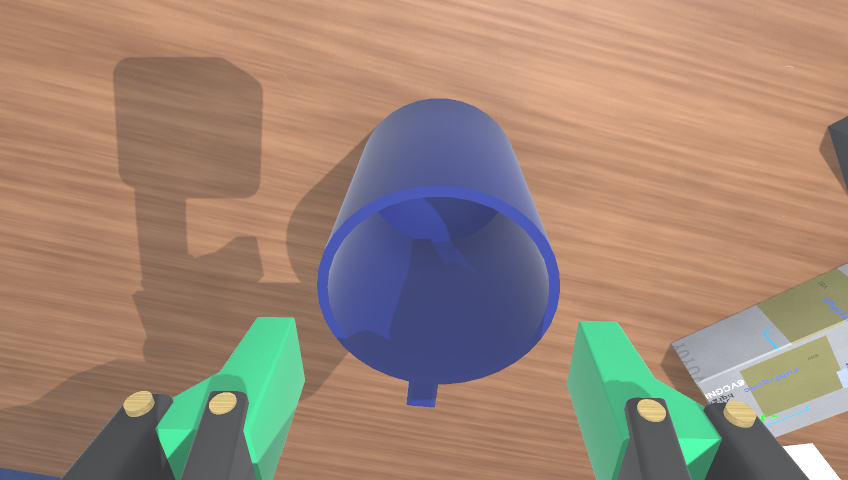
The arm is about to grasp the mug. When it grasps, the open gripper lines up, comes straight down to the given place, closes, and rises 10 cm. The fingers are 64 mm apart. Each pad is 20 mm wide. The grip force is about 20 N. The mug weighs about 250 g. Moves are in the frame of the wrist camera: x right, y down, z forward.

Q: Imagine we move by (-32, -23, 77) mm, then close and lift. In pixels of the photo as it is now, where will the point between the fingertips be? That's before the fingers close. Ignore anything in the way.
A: (348, 249)

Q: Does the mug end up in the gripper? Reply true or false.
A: true
